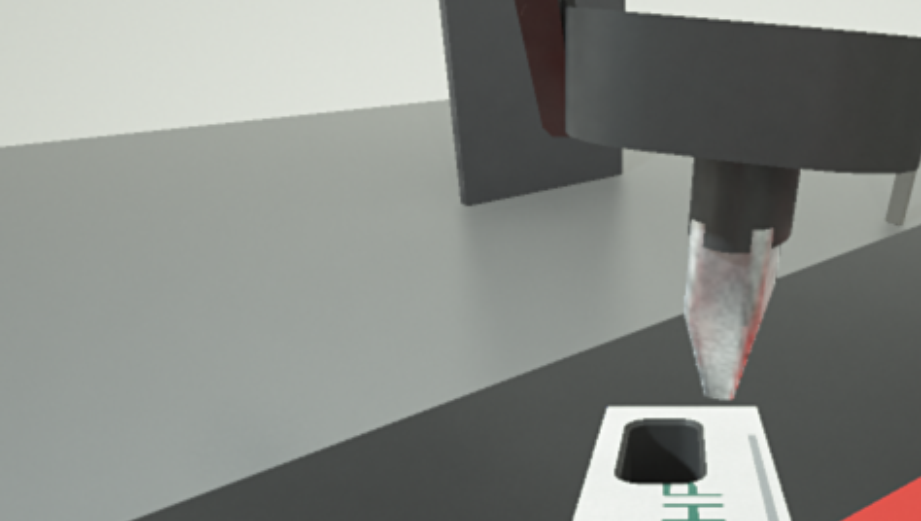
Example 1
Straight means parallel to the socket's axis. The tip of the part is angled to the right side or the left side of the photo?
It is angled to the left side.
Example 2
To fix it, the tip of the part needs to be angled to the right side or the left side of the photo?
It needs to be angled to the right side.
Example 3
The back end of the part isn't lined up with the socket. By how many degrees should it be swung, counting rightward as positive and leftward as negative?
-4°
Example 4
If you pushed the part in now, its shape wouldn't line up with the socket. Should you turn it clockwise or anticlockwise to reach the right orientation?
Turn it anticlockwise.
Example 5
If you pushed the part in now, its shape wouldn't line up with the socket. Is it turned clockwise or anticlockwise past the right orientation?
It's turned clockwise past it.
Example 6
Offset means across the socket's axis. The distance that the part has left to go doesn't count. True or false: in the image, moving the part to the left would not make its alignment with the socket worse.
True
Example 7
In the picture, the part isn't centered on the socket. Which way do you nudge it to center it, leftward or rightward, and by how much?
Leftward, 10.2 mm
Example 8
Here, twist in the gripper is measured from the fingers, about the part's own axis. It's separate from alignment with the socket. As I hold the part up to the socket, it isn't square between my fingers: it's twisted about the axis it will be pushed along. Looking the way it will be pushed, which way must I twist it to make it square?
Counterclockwise
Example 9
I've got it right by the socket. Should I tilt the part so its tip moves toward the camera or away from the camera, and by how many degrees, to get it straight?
Tip toward the camera, 8°
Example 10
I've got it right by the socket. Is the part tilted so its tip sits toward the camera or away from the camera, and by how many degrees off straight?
Tip away from the camera, 8°
